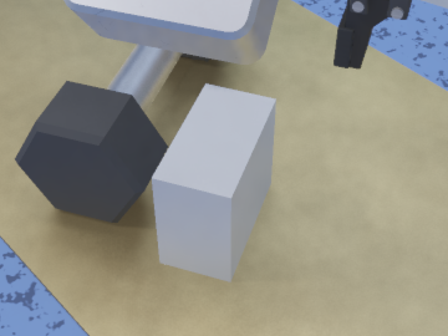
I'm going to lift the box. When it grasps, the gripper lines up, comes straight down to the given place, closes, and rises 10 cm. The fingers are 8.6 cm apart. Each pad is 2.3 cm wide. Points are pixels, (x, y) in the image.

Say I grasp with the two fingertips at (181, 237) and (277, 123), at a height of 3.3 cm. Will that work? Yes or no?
Yes
